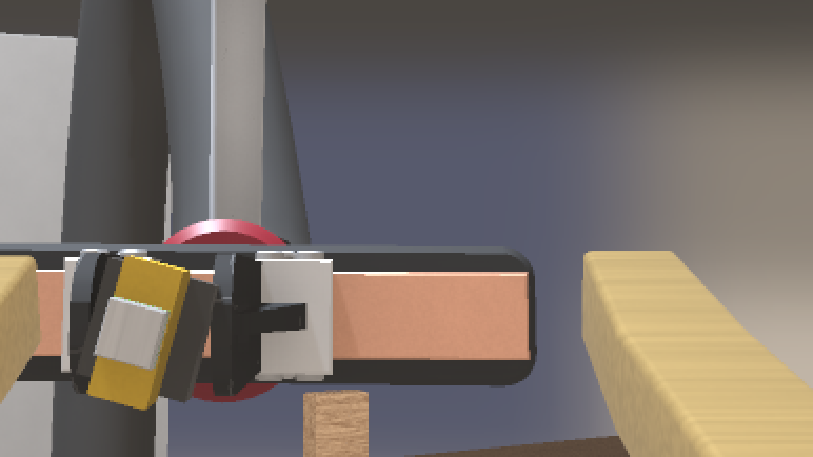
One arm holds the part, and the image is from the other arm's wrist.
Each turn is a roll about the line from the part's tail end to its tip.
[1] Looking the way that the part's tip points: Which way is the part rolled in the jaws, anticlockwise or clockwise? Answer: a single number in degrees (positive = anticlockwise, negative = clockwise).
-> +14.3
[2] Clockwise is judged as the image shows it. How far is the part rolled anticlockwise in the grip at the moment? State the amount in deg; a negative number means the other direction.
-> -14.3
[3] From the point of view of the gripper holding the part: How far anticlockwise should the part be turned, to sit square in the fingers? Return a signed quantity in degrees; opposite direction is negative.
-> -14.3
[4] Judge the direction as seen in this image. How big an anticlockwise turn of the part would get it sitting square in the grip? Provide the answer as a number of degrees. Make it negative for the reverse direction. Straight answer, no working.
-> +14.3
